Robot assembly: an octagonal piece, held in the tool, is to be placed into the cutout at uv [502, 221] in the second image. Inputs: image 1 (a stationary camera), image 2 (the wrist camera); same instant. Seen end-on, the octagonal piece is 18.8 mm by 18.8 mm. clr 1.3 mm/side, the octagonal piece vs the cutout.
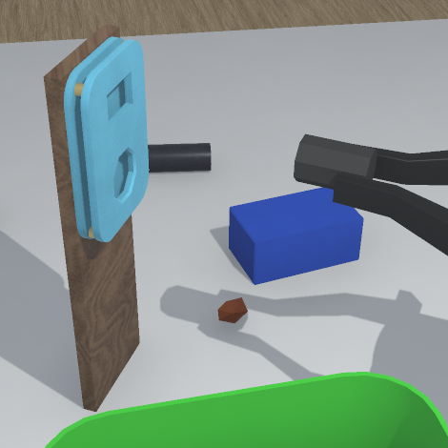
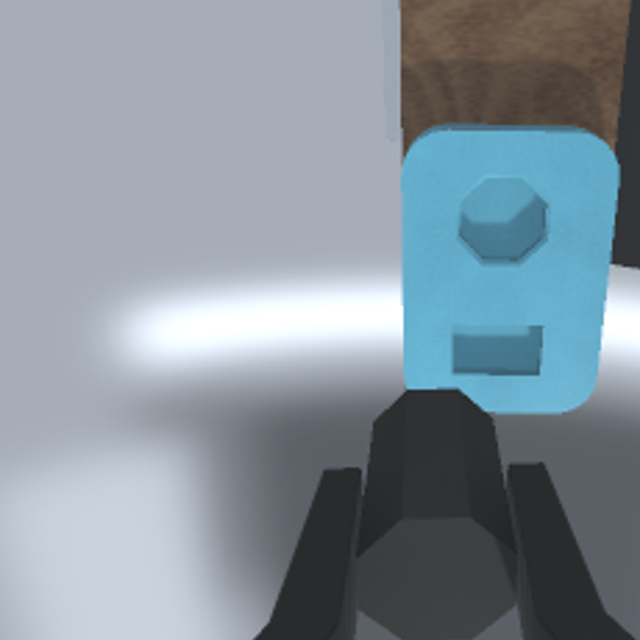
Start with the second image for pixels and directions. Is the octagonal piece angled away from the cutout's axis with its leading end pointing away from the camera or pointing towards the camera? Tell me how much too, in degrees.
0°
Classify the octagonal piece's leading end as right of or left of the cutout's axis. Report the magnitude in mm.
16.6 mm left
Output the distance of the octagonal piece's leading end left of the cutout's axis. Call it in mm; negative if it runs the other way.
16.6
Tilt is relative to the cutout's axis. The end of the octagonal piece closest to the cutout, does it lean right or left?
It leans left.
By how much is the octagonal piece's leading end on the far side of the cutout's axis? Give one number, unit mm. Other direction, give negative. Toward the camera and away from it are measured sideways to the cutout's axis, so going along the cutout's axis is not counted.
14.1
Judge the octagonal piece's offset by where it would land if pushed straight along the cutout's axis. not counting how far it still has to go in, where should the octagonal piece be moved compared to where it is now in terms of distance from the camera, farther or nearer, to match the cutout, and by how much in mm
nearer, 14.1 mm
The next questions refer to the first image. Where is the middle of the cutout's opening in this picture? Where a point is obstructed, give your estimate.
[125, 175]
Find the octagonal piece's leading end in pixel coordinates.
[300, 157]
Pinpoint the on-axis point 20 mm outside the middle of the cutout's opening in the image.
[168, 184]
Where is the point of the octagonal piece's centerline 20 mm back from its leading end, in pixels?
[346, 167]
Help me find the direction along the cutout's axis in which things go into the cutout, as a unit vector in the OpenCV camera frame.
[-0.96, -0.21, 0.21]
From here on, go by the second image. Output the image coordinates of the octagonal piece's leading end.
[433, 441]
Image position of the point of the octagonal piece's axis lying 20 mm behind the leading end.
[435, 525]
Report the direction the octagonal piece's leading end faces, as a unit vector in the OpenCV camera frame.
[-0.03, -0.37, 0.93]
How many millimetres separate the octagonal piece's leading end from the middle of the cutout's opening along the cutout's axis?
74.1 mm
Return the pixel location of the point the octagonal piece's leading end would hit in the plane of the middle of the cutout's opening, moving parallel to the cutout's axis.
[441, 279]
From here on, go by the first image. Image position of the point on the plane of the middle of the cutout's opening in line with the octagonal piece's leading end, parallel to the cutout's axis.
[137, 127]
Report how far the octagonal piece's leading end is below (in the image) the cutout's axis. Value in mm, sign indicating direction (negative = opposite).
-21.3
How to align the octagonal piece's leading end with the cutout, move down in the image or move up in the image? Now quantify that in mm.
21.3 mm down
